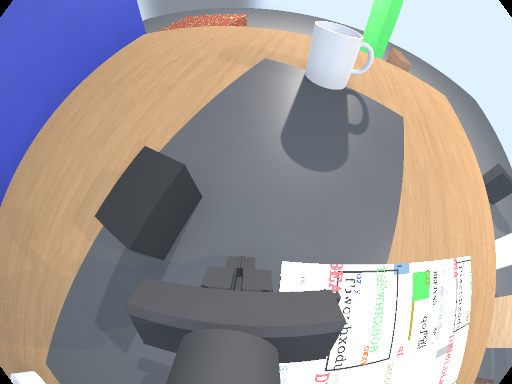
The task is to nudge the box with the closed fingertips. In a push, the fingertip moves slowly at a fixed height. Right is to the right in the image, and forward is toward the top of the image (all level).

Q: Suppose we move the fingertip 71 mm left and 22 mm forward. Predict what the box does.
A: It slides, and turns clockwise by about 30° (seen from above).

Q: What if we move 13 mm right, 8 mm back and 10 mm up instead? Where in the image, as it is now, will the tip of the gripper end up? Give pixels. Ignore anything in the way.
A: [258, 270]

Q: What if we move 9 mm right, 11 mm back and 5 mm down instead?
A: [252, 274]

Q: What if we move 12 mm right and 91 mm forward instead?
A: [256, 165]

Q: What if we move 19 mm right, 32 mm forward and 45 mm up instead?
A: [267, 204]

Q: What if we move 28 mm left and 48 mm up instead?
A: [191, 250]
